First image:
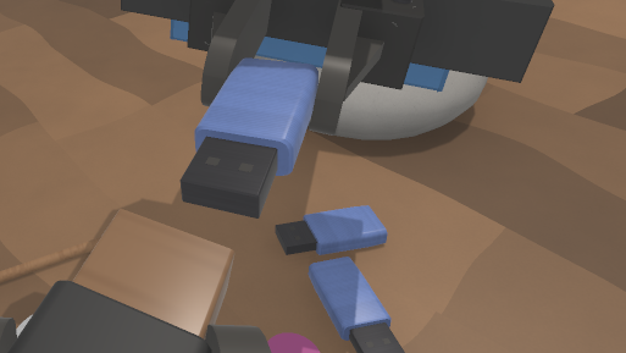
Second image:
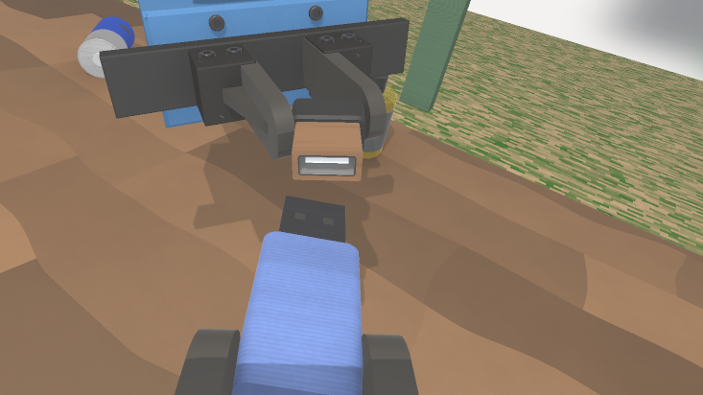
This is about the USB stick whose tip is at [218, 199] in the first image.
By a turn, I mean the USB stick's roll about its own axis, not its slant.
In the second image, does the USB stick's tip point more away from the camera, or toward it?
away

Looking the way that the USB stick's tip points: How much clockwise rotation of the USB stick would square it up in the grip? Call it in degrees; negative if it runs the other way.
-7.8
